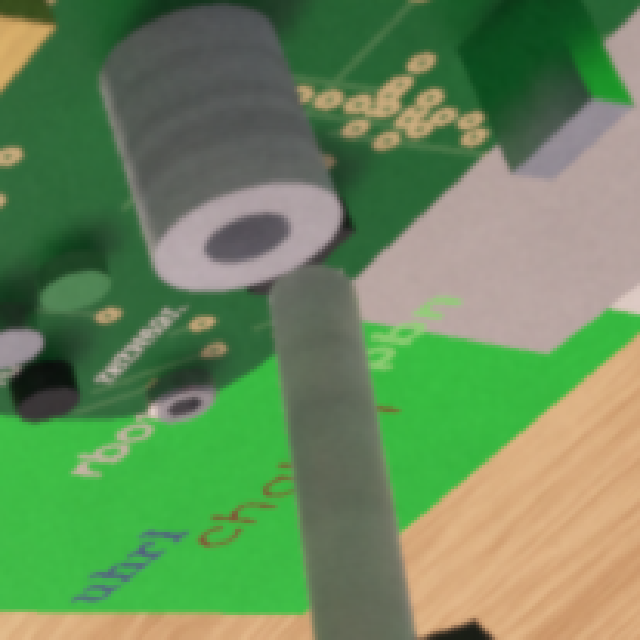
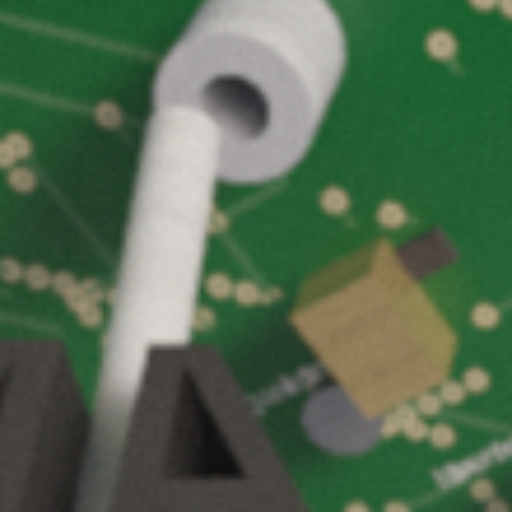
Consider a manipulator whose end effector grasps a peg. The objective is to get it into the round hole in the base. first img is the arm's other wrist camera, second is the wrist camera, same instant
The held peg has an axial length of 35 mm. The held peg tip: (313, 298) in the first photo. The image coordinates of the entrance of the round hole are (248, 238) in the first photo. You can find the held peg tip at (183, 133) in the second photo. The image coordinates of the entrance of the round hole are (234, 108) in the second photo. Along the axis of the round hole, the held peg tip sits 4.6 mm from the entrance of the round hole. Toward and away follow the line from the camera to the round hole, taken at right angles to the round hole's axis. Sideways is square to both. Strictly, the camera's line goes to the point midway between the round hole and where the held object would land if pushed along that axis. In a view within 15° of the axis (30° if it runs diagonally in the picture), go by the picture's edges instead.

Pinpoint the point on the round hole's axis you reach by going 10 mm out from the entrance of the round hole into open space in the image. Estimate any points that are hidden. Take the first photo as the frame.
(306, 411)

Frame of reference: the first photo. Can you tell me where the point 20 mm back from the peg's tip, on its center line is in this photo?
(363, 628)

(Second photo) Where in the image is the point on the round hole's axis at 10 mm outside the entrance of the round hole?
(199, 171)

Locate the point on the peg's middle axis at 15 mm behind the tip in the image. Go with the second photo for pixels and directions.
(152, 309)

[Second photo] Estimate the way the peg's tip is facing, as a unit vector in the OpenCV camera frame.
[0.01, -0.85, 0.53]

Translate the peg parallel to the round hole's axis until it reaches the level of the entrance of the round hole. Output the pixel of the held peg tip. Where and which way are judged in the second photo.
(200, 105)

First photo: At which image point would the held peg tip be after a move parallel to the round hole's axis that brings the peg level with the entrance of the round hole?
(286, 221)

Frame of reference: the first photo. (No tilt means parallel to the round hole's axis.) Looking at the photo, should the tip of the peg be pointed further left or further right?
It should be pointed further left.

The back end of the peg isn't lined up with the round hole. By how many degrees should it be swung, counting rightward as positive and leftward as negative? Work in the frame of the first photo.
+8°

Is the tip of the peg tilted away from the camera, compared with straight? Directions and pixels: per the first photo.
Yes

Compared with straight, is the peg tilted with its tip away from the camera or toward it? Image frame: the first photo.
It's tilted with its tip away from the camera.

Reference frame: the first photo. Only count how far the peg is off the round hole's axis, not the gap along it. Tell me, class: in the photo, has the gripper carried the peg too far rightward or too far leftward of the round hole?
It has carried it too far rightward.
